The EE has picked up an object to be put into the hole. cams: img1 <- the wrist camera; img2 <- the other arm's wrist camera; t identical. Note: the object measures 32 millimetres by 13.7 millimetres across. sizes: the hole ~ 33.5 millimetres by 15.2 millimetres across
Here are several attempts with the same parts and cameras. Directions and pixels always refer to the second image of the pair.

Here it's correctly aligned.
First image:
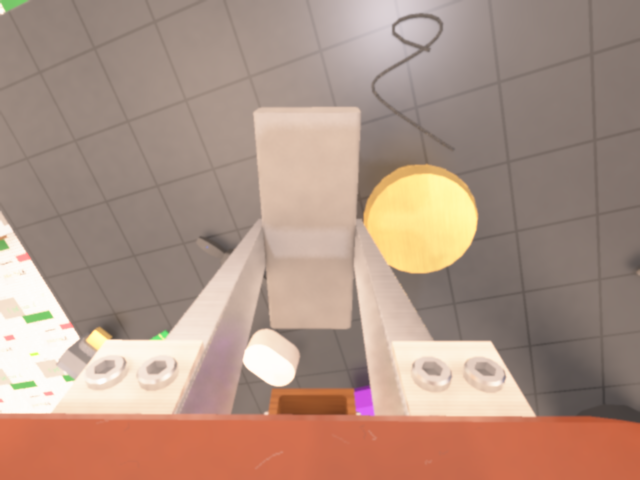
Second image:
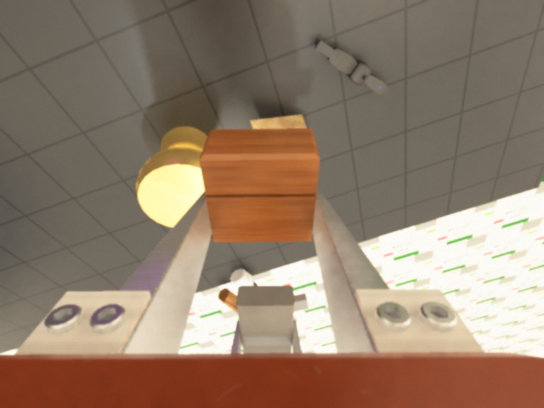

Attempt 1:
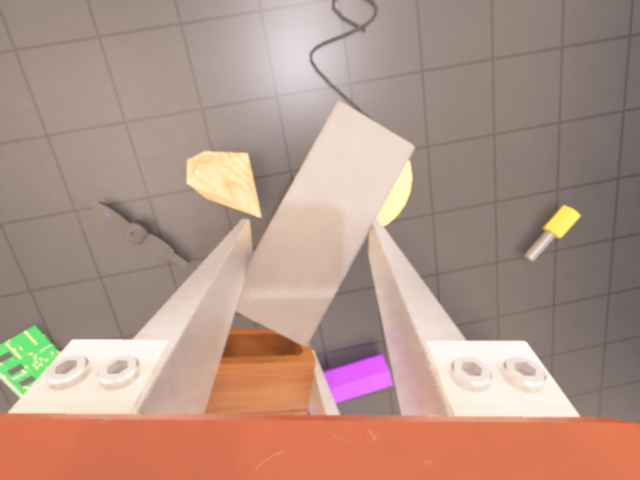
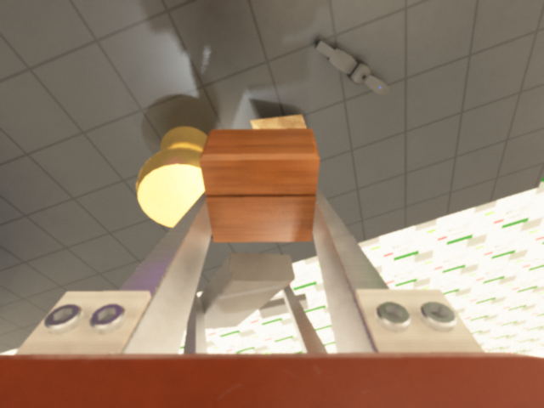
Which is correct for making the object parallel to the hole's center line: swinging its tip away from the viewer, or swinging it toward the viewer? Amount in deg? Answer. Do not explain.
away, 15°

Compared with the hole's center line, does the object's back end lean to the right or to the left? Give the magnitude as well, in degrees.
left, 25°

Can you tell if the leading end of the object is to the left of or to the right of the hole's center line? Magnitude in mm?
0 mm

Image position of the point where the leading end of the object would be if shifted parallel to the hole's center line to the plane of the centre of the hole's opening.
(262, 240)

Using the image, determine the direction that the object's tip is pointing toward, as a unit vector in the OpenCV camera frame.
[0.41, -0.55, -0.73]

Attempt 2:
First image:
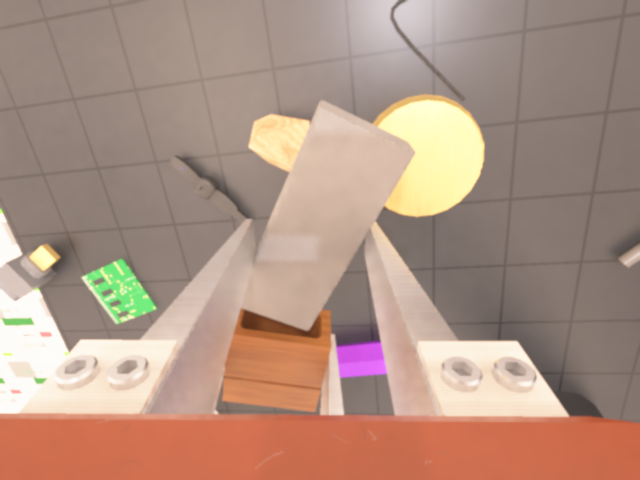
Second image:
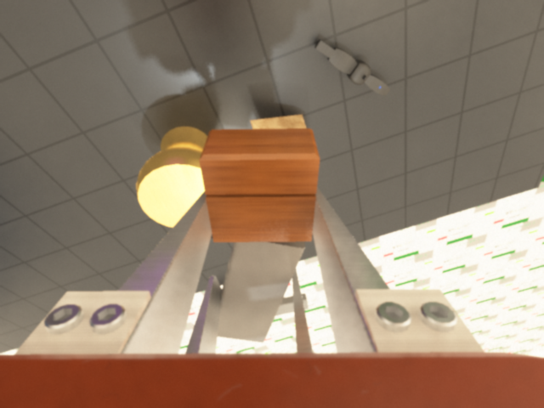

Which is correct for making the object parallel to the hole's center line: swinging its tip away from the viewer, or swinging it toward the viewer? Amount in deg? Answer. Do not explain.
toward, 2°

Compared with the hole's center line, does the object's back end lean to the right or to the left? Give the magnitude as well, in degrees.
left, 15°

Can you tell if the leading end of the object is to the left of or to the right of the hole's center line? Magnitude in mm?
right, 4 mm

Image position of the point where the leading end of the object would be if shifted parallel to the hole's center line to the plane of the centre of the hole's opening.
(271, 222)

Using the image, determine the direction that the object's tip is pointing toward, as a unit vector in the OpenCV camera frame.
[0.24, -0.78, -0.57]

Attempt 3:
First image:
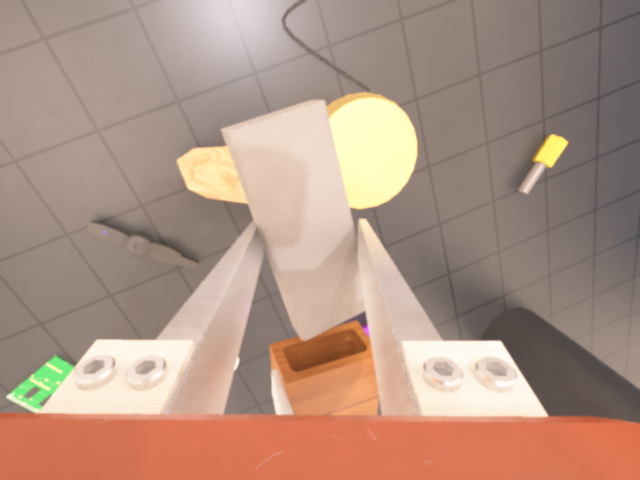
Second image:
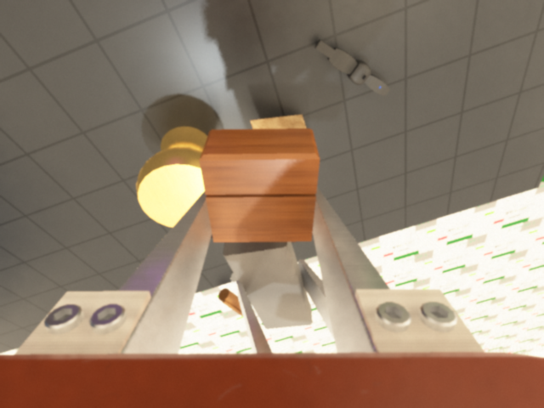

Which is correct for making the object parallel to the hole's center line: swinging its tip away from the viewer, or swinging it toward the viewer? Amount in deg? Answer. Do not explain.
away, 4°

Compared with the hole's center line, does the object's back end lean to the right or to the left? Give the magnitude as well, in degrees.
right, 14°

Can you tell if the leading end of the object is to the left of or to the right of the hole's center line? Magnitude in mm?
left, 4 mm

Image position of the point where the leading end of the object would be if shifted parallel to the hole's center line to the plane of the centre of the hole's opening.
(253, 219)

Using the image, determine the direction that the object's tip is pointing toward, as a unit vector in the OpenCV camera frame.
[-0.24, -0.70, -0.67]
